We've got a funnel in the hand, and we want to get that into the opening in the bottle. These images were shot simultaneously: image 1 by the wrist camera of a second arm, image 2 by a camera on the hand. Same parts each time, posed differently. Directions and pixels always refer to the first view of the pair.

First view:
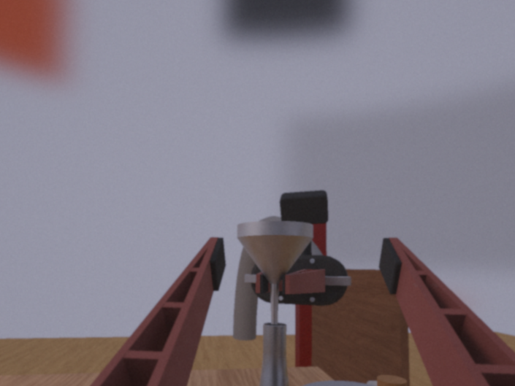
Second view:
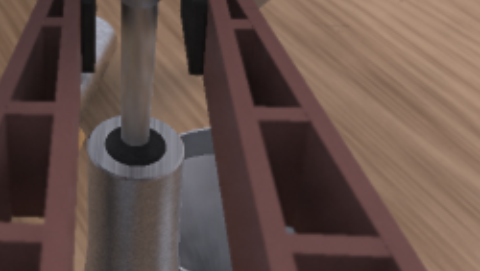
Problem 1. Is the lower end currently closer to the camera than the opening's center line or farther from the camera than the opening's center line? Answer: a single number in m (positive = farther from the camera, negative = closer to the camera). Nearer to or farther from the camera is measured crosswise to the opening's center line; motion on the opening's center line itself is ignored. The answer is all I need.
-0.0015

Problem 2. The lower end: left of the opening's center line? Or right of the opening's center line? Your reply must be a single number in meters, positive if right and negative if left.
-0.0003

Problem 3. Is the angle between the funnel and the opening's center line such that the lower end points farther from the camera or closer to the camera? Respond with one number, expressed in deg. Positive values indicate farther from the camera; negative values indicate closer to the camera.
0
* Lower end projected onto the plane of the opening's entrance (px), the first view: [274, 324]

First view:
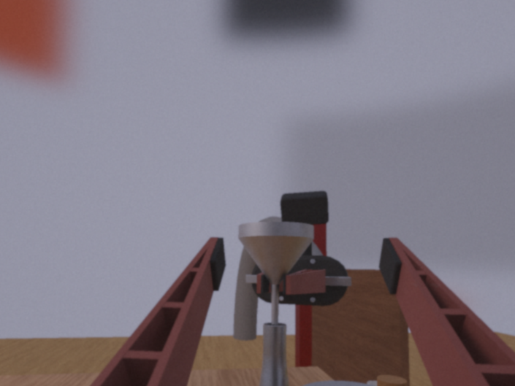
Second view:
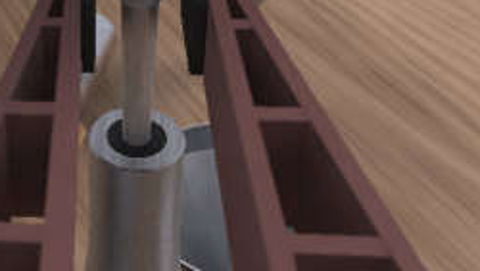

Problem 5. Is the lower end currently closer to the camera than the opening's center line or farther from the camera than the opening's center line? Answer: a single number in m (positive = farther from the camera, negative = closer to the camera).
0.0000

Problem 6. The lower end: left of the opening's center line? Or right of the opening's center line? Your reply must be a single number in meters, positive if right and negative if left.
0.0000

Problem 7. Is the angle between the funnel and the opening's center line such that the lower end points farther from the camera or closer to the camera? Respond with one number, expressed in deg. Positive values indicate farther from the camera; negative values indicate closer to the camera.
0
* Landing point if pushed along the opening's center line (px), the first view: [274, 324]
